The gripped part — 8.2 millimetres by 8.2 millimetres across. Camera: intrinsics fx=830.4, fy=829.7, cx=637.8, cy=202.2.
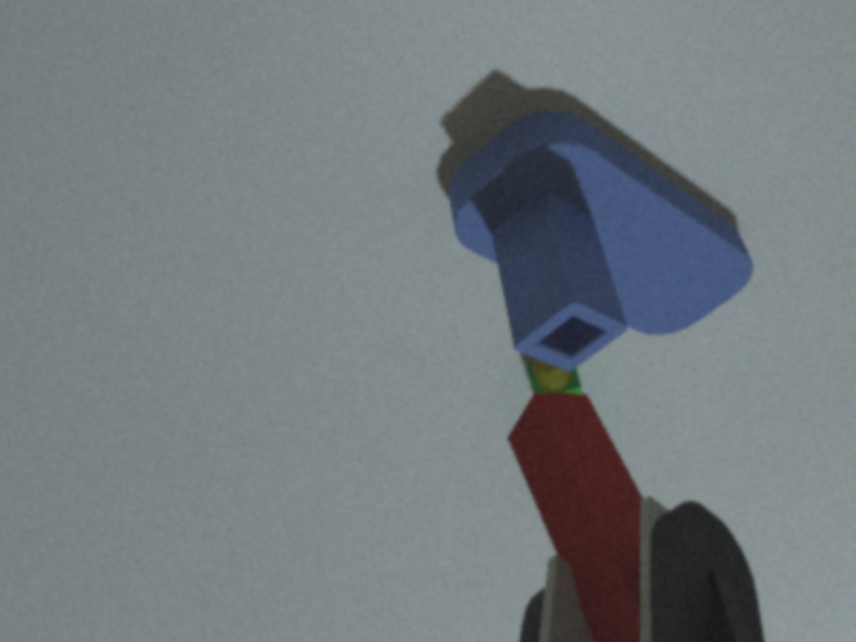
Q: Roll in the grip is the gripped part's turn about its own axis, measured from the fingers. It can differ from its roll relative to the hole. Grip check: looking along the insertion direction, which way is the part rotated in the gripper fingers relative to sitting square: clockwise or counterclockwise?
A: Counterclockwise
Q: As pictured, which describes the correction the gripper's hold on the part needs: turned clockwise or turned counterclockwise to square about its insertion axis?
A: It needs to be turned clockwise.
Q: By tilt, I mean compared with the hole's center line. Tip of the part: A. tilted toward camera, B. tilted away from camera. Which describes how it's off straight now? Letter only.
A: B
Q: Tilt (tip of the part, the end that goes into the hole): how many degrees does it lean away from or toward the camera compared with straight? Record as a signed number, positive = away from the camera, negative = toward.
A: 6°
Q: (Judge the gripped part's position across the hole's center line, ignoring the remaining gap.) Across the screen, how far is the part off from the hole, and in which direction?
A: 6.3 mm to the left
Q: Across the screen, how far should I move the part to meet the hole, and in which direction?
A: 6.3 mm to the right
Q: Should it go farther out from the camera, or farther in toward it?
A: Farther out from the camera, 29.1 mm.
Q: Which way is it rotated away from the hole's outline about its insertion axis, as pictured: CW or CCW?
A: CCW
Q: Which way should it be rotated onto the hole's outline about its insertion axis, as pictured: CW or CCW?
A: CW
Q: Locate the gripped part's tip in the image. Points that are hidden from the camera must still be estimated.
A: (547, 415)
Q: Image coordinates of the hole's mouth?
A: (572, 338)
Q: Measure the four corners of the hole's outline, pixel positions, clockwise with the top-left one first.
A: (537, 344), (573, 317), (605, 332), (571, 357)
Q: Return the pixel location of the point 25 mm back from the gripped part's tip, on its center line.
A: (630, 588)
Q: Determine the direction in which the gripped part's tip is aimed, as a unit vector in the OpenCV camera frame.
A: [-0.44, -0.58, 0.69]
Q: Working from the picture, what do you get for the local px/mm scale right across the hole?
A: 5.6
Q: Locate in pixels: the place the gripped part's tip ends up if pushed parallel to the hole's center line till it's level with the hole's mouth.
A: (509, 244)
